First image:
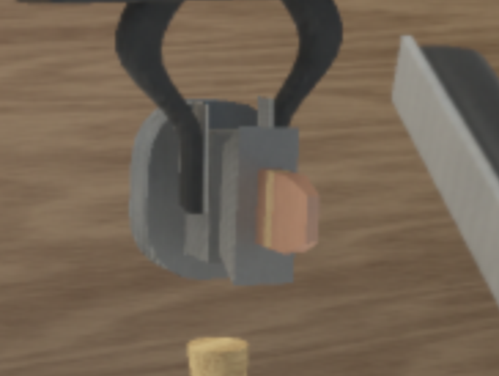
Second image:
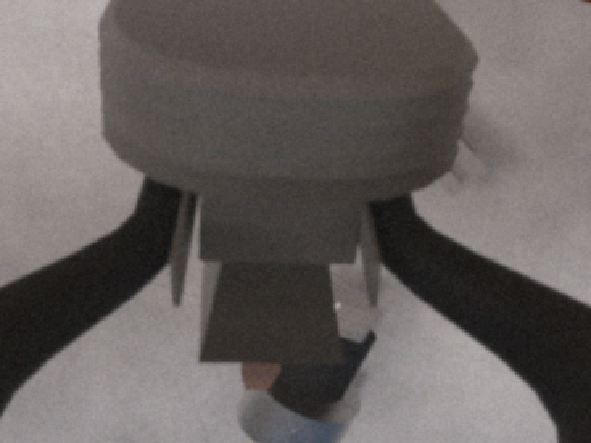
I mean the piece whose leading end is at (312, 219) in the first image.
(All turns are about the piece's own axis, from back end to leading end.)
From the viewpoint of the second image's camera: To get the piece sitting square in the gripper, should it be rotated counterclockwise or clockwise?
clockwise
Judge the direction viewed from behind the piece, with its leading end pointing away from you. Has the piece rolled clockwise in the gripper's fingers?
no
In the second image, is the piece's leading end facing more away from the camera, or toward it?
away
